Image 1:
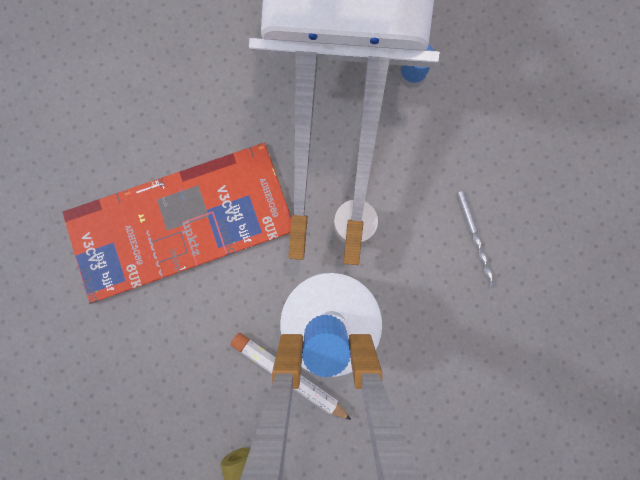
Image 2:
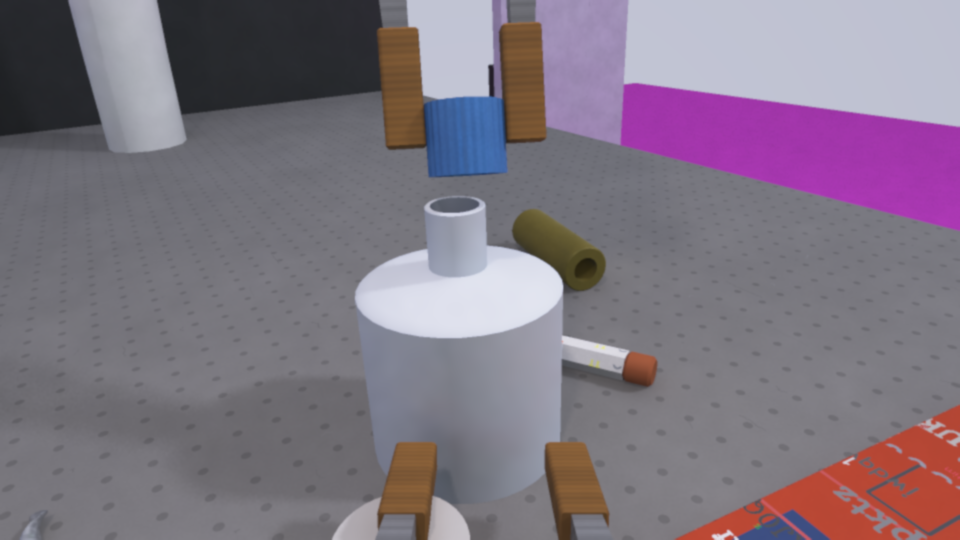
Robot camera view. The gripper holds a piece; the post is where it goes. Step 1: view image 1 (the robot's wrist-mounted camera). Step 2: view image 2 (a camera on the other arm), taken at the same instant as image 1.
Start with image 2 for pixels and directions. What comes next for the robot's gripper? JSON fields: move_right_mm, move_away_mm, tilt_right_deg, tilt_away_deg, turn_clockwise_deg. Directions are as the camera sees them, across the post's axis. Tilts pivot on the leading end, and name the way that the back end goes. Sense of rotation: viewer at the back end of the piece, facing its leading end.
{"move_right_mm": -3.7, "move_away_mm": -0.2, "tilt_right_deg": 1, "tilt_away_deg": -17, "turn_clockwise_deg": 0}
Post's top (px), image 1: (333, 331)
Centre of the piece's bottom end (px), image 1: (325, 334)
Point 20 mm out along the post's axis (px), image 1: (335, 340)
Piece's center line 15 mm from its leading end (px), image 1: (326, 352)
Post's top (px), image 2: (454, 204)
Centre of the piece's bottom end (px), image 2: (468, 174)
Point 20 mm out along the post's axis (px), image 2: (450, 125)
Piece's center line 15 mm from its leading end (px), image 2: (464, 113)
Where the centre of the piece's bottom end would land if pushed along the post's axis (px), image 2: (469, 204)
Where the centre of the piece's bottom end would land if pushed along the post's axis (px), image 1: (325, 331)
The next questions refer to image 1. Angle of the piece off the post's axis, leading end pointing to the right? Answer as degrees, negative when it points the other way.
0.3
